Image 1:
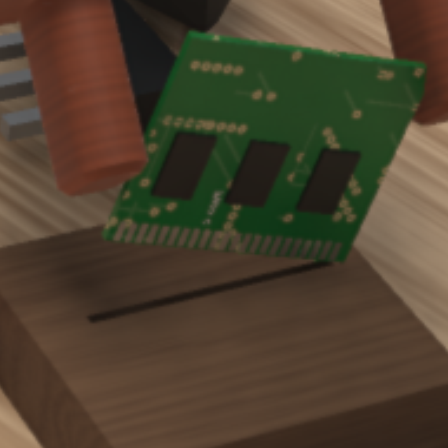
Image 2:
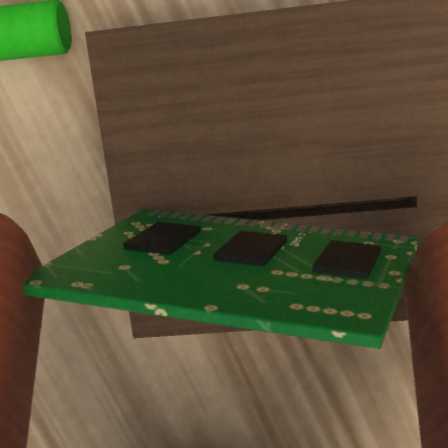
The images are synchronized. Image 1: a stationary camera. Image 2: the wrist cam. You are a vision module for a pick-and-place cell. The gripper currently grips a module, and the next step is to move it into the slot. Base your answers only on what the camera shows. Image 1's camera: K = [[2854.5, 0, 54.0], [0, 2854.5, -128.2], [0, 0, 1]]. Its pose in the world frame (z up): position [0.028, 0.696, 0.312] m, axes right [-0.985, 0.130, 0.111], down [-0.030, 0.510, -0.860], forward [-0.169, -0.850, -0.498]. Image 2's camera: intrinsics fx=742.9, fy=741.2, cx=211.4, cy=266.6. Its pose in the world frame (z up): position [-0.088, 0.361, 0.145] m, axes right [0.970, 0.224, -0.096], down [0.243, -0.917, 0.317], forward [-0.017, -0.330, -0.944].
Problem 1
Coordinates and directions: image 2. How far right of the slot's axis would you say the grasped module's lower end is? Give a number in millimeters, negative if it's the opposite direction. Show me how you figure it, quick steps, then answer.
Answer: Leading end at [272, 226], slot at [279, 213]
Gap along the axis ≈ 8.3 mm
Pushed straight in, it lands at [273, 213]
Its miss has a component of 6.1 px left
Scale that way ≈ 5.71 px/mm
Offset = 6.1 / 5.71 = 1.1 mm
Answer: -1.1

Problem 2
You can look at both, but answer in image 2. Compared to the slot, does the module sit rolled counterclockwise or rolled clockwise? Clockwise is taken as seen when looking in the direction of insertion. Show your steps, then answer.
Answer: Across its leading end, its midline runs from [146, 213] to [415, 240]
Matched to the slot, that would run from [147, 228] to [415, 223]
So it's rolled about 7° clockwise
Answer: clockwise

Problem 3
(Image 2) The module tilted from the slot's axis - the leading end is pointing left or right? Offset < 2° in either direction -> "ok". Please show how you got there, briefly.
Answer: Leading end at [272, 226]
30 mm back along its center line: [209, 286]
If it were straight, that would be at [268, 288]
The difference has a component of 59.5 px left
At about 7.77 px/mm, that's 59.5 / 7.77 = 7.7 mm
Its back end leans asin(7.7 / 30) = 15° that way, so its leading end points right
Answer: right

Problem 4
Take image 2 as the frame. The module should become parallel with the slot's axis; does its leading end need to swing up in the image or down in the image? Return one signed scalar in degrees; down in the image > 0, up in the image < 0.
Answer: 1

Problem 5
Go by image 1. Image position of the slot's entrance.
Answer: [212, 290]

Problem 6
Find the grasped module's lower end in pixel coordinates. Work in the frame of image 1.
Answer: [225, 249]

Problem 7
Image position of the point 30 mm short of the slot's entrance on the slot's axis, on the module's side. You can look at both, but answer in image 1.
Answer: [238, 144]

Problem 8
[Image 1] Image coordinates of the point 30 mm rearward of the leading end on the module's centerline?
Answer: [292, 99]

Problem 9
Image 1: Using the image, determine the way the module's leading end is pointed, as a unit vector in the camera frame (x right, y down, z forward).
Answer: [-0.34, 0.86, 0.38]

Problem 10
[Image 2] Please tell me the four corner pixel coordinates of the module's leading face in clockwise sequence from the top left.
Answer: [146, 208], [415, 235], [414, 245], [146, 217]

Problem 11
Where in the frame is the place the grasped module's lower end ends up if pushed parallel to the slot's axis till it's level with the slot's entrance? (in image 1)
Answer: [218, 288]
